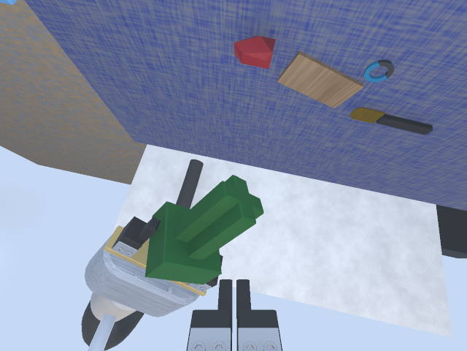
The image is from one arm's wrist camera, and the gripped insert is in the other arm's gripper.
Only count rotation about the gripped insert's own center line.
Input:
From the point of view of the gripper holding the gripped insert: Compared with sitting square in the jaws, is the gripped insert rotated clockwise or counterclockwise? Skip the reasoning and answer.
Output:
clockwise
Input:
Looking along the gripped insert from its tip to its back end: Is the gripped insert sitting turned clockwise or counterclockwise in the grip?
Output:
counterclockwise
